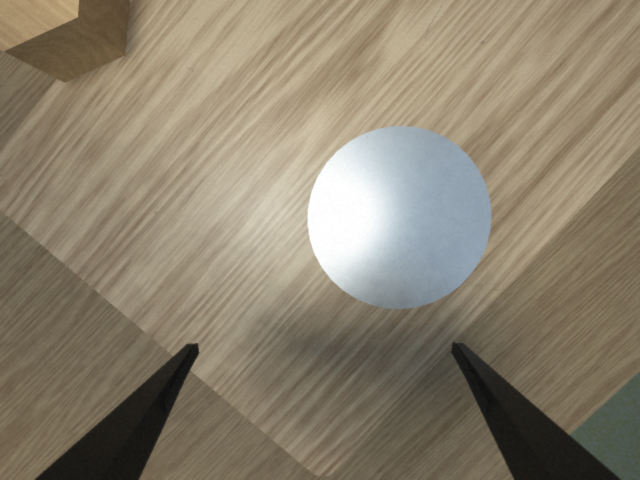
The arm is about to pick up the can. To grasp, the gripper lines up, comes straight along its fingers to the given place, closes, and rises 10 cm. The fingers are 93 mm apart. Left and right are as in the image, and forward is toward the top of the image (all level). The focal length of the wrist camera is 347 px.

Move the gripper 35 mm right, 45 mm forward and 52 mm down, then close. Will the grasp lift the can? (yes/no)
yes

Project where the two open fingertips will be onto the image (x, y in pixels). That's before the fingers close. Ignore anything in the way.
(302, 223) and (485, 222)

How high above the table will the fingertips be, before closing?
20 mm
